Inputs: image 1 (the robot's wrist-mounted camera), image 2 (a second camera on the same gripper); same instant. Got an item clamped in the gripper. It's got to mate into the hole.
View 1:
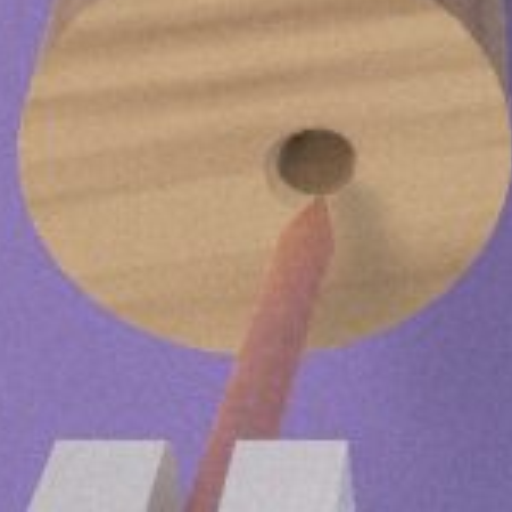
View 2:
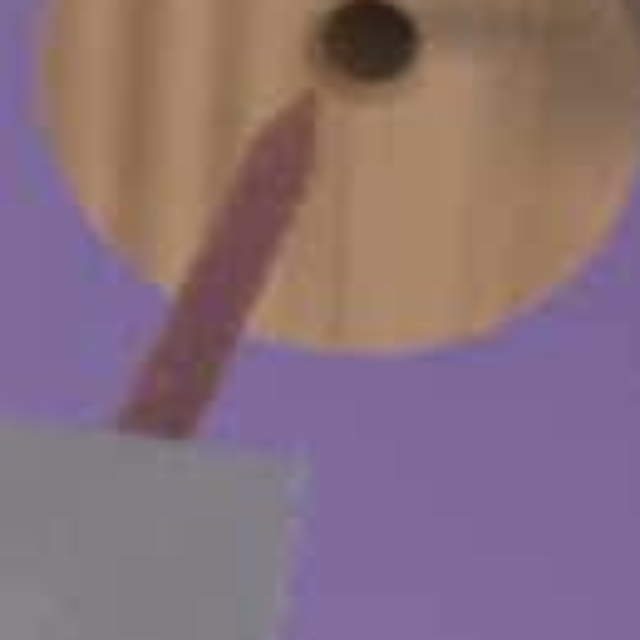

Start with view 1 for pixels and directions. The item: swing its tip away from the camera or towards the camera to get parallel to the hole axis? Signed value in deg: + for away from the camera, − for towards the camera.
-3
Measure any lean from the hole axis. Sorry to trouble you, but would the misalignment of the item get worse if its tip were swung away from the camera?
Yes
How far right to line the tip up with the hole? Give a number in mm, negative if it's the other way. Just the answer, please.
-0.5
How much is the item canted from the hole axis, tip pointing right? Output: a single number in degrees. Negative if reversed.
8
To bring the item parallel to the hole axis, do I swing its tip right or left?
Left
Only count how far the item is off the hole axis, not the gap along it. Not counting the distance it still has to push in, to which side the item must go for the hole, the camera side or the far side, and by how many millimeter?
To the far side, 2.4 mm.
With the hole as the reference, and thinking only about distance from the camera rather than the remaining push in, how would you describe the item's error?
Closer to the camera than the target
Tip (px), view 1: (320, 199)
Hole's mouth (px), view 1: (316, 169)
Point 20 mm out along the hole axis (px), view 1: (305, 320)
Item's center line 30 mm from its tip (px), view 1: (245, 430)
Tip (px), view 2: (313, 90)
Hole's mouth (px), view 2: (368, 48)
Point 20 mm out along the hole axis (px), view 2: (310, 217)
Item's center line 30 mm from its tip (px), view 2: (157, 424)
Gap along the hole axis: 7.6 mm
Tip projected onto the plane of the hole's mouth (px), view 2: (335, 30)
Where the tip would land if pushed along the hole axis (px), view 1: (324, 145)
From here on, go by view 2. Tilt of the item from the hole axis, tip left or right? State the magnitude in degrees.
Right, 3 deg
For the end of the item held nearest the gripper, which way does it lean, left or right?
left
